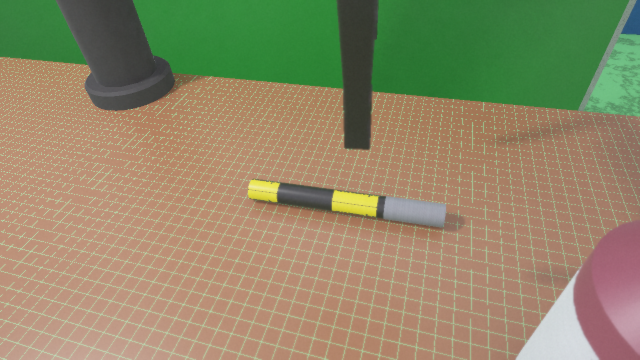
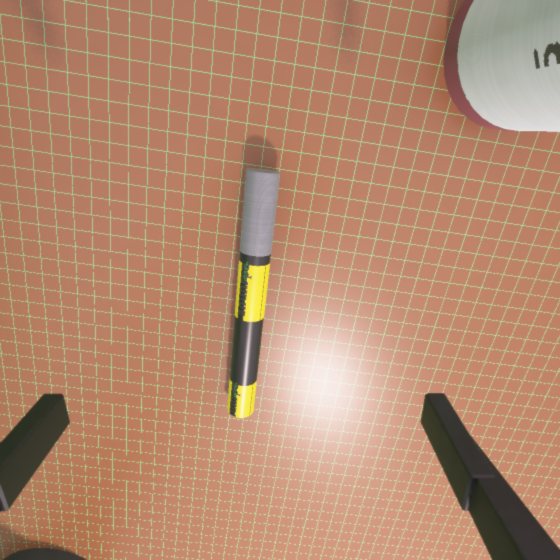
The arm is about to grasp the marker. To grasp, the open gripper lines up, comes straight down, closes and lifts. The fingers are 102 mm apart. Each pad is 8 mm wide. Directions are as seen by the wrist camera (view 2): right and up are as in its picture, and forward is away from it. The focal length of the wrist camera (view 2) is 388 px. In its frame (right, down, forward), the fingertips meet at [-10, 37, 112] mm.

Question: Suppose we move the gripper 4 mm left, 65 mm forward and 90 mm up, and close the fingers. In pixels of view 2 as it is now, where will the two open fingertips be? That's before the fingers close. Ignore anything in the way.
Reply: [136, 164] and [360, 164]

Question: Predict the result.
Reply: It slips out as the fingers close.

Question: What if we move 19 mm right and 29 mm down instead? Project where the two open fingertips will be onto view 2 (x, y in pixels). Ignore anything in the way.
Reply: [133, 508] and [487, 508]

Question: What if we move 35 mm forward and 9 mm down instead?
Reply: [118, 400] and [387, 400]

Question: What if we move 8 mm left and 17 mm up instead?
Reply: [41, 348] and [395, 348]

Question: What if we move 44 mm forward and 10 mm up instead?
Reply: [127, 345] and [381, 345]

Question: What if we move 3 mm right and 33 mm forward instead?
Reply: [122, 379] and [397, 379]

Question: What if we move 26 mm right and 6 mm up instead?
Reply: [157, 388] and [511, 388]
